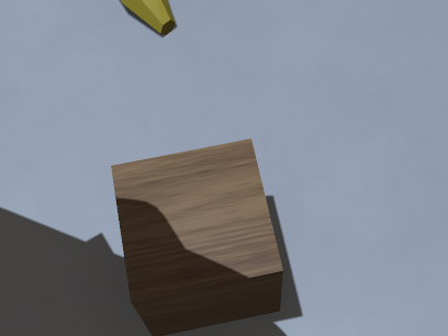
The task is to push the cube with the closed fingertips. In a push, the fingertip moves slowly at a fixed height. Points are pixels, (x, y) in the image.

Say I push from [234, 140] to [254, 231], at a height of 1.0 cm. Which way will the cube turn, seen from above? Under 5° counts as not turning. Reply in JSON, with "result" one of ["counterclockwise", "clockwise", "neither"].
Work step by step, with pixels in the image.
In the image, it goes mostly down.
The center of mass is at [200, 242]. Projected to the push's height, it's at [203, 257].
The push's line passes right of the center of mass.
Pushing down, right of the center of mass, turns it clockwise.
Answer: {"result": "clockwise"}
